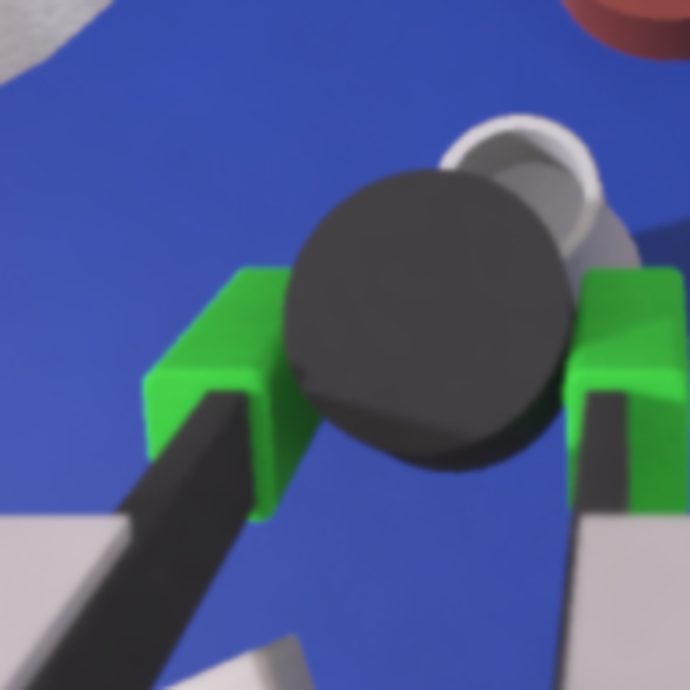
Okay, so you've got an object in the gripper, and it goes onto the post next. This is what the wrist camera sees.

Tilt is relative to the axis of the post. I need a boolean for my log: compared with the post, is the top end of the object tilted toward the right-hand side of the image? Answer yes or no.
yes

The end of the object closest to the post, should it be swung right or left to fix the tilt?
It should be swung right.

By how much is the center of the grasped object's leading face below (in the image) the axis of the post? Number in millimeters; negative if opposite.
17

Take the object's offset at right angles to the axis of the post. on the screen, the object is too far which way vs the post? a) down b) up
a

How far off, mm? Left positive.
5 mm

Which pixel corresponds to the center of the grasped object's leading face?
(459, 346)

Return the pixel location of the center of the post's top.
(515, 193)

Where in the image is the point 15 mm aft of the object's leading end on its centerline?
(436, 318)

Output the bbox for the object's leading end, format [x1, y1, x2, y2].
[337, 228, 580, 473]

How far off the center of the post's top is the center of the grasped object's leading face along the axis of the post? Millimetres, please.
2 mm

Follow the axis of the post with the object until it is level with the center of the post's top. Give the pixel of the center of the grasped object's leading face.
(462, 349)
